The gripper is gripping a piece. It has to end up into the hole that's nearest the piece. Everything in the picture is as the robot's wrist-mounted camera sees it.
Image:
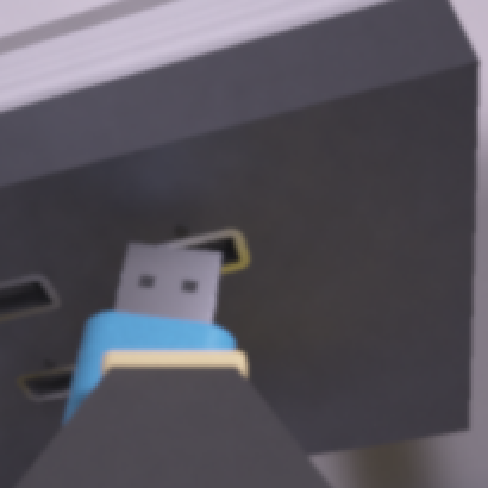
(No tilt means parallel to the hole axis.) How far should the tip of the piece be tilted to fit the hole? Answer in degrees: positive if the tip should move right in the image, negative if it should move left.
-9.1°
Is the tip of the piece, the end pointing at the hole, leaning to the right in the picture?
Yes
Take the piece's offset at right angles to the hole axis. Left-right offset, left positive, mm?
2.4 mm
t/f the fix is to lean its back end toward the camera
true
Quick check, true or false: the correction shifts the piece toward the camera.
False
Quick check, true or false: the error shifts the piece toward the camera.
True
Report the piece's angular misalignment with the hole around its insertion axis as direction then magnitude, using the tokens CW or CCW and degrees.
CW 16.6
